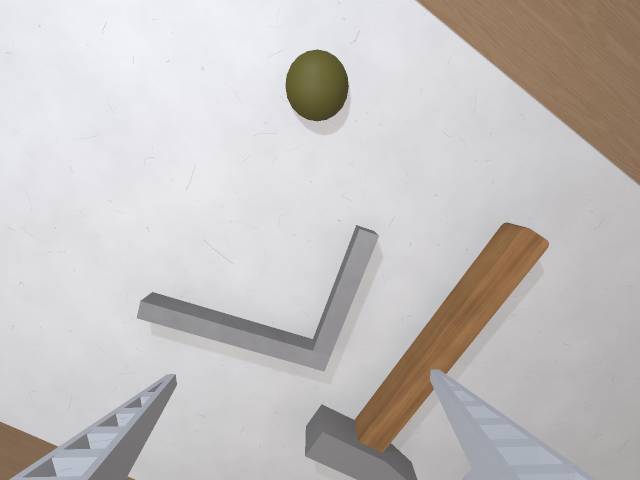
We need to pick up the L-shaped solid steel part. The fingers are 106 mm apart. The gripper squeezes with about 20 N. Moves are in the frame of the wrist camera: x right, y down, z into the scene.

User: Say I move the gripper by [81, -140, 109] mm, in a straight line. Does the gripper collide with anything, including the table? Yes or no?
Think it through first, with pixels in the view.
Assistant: Path of the gripper's tip: [304, 377] to [412, 136]
Height above the table: 131 mm to -6 mm
After 188 mm, a finger hits the table at [480, 137].
Answer: Yes

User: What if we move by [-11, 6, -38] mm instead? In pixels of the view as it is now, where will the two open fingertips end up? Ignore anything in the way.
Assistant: [68, 470] and [446, 460]

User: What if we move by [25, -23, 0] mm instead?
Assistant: [236, 323] and [489, 320]

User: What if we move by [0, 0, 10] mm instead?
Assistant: [187, 368] and [422, 364]

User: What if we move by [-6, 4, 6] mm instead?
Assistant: [170, 381] and [412, 377]

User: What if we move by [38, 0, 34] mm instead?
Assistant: [280, 347] and [475, 344]

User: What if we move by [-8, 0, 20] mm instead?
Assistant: [181, 358] and [397, 355]

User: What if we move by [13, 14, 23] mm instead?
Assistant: [226, 385] and [438, 381]
